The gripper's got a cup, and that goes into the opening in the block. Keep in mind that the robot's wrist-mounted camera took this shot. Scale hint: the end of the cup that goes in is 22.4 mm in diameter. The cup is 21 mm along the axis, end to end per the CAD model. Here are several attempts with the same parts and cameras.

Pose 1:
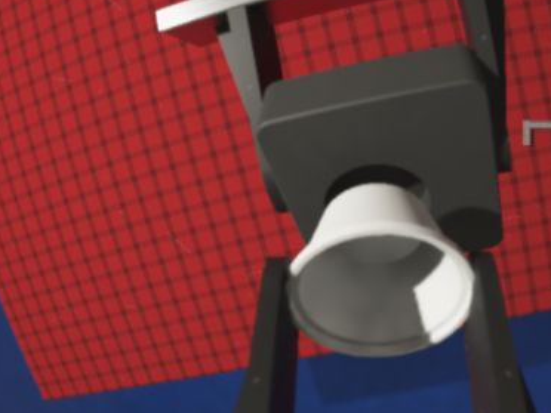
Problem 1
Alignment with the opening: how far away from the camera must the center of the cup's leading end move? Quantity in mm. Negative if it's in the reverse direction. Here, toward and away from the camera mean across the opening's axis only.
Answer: +5.5
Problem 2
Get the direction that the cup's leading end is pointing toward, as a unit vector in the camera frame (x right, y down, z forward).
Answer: [-0.04, -0.73, 0.68]

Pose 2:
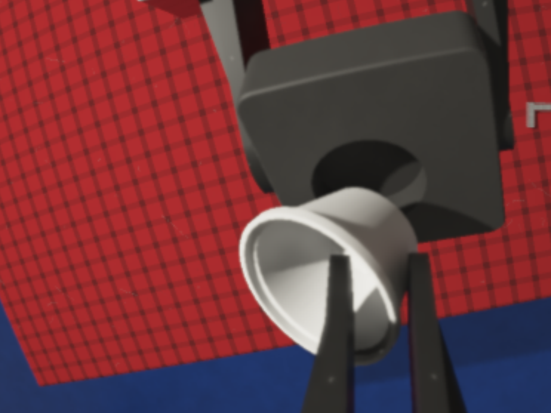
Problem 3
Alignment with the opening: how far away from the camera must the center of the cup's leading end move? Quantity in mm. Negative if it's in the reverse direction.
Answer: -5.0
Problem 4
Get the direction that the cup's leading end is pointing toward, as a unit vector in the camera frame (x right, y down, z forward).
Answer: [0.51, -0.59, 0.63]

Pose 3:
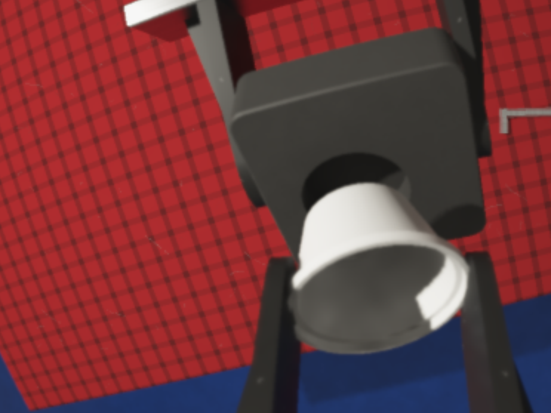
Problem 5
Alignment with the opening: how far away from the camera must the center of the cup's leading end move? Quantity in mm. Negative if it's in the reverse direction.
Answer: +3.0
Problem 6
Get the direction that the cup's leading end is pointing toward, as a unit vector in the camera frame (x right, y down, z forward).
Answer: [-0.21, -0.78, 0.58]

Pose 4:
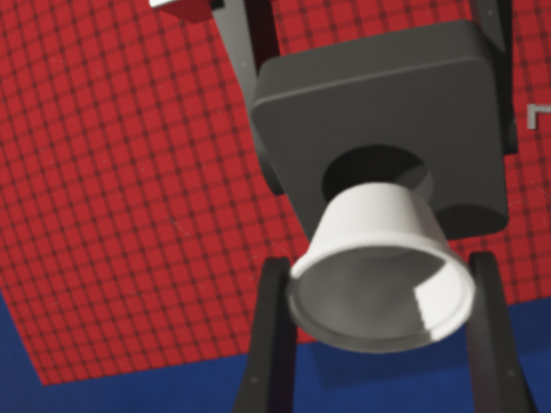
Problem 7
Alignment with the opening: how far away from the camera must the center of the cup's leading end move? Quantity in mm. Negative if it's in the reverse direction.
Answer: 0.0
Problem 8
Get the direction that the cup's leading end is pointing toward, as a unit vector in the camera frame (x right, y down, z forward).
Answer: [-0.02, -0.79, 0.61]

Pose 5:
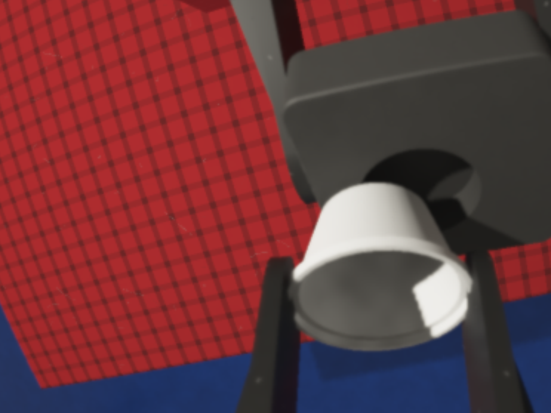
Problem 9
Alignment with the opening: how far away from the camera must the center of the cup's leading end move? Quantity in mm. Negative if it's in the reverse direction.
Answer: -6.2
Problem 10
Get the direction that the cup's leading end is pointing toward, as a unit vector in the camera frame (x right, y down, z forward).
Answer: [-0.05, -0.82, 0.57]

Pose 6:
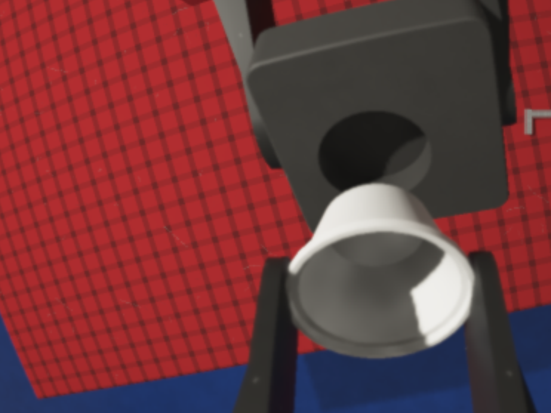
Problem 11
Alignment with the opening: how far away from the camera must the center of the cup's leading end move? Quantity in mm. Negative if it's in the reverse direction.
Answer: -8.0
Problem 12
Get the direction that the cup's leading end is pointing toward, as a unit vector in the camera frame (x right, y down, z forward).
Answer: [-0.04, -0.71, 0.70]

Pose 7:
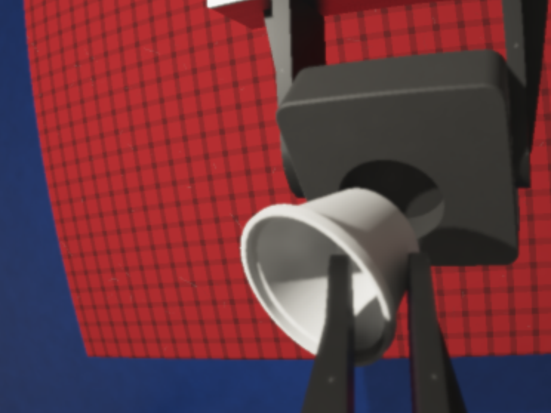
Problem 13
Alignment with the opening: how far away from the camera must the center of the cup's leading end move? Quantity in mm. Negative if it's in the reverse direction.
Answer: +2.7
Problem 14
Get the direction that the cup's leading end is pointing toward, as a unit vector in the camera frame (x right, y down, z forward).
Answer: [0.56, -0.56, 0.62]

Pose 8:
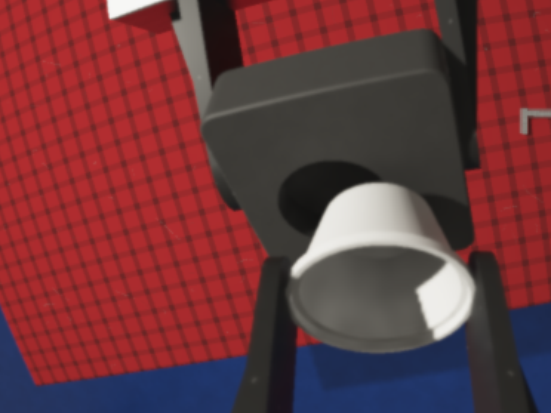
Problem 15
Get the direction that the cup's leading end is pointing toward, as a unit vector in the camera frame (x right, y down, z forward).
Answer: [-0.02, -0.79, 0.61]
